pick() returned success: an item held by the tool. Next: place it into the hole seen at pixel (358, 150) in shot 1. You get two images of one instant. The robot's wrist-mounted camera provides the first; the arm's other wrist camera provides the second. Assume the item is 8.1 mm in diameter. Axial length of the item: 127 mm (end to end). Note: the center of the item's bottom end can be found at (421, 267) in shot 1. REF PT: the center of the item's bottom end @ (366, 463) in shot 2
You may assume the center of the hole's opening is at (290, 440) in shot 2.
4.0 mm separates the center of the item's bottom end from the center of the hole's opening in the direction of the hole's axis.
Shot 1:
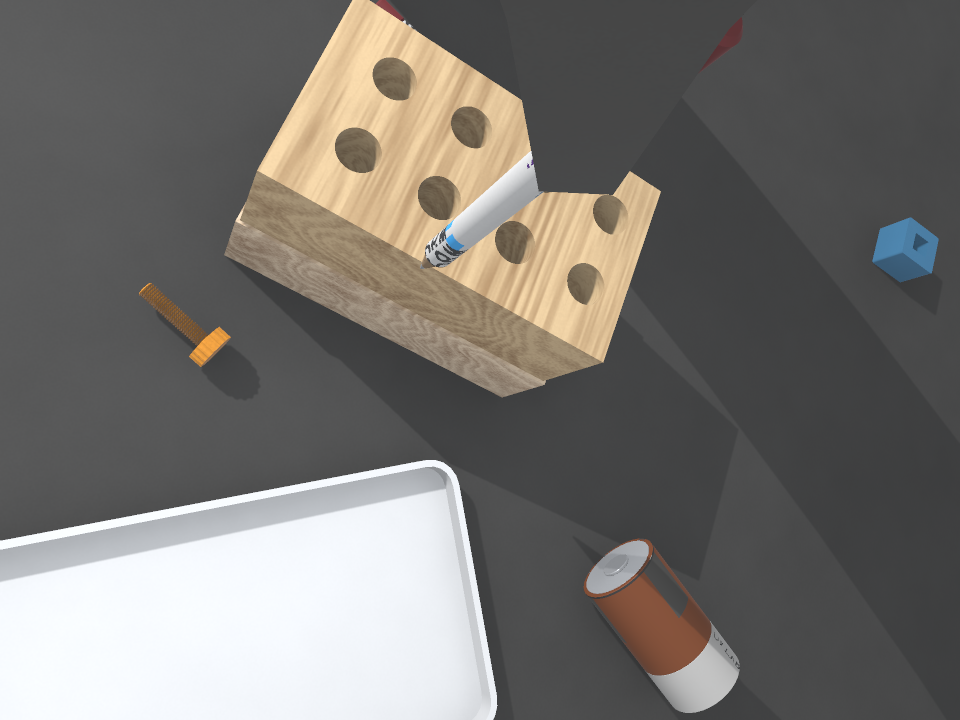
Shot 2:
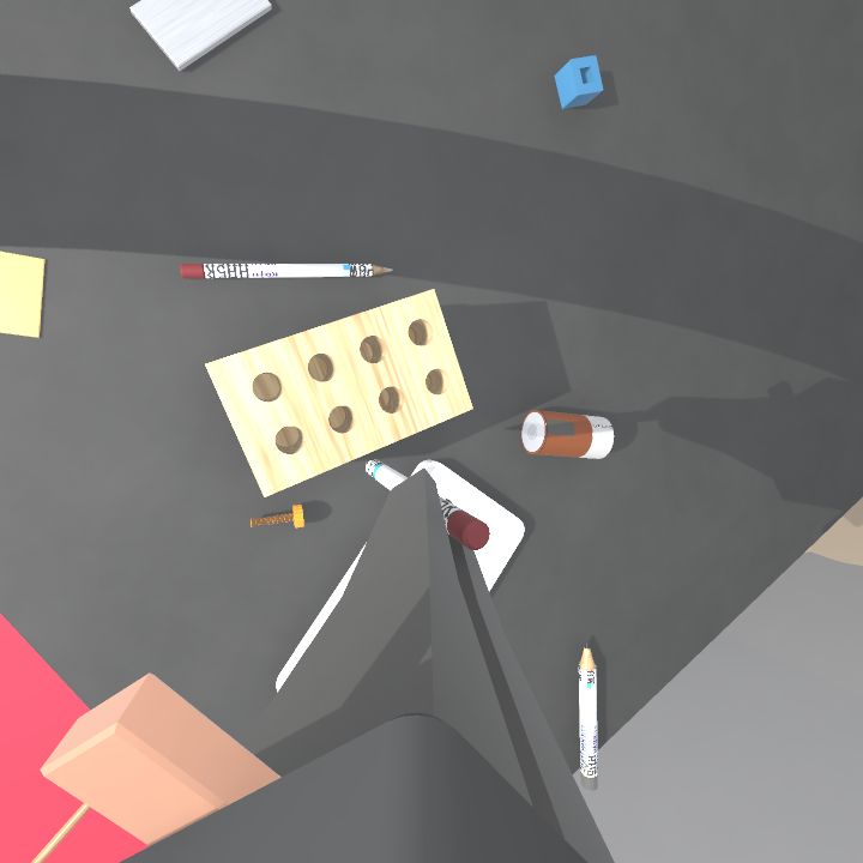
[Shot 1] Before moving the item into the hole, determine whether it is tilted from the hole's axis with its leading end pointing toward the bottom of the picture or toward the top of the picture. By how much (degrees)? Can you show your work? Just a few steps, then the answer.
Leading end at (421, 267)
50 mm back along its center line: (494, 207)
If it were straight, that would be at (493, 206)
The difference has a component of 0.7 px toward the bottom of the picture
At about 4.11 px/mm, that's 0.7 / 4.11 = 0.2 mm
Its rear end leans asin(0.2 / 50) = 0° that way
Answer: 0°

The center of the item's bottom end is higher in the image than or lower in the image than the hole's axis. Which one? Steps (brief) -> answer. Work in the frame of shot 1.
Leading end at (421, 267), hole at (358, 150)
Gap along the axis ≈ 4.0 mm
Pushed straight in, it lands at (416, 271)
Its miss has a component of 111.6 px toward the bottom of the picture
Scale that way ≈ 3.23 px/mm
Offset = 111.6 / 3.23 = 34.6 mm
Answer: lower
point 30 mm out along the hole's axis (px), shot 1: (388, 101)
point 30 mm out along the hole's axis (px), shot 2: (295, 447)
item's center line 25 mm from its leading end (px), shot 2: (379, 471)
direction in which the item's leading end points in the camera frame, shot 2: [-0.36, -0.09, 0.93]
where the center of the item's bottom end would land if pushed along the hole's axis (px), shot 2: (365, 461)

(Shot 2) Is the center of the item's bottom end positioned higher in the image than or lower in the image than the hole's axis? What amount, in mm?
12.9 mm lower

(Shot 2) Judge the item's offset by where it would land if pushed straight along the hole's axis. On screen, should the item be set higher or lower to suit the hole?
higher
